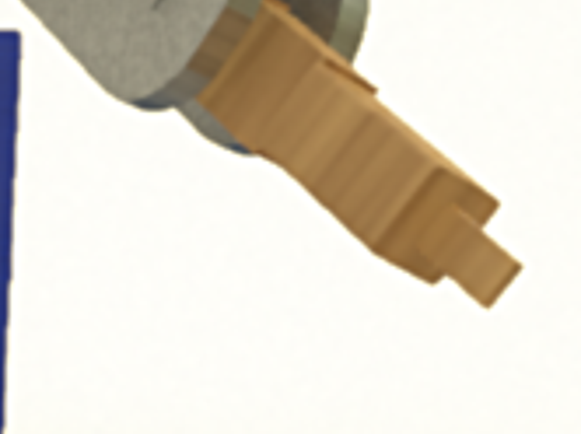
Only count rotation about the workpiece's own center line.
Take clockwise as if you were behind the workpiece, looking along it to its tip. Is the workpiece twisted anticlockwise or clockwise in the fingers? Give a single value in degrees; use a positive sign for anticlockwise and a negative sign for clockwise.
+5
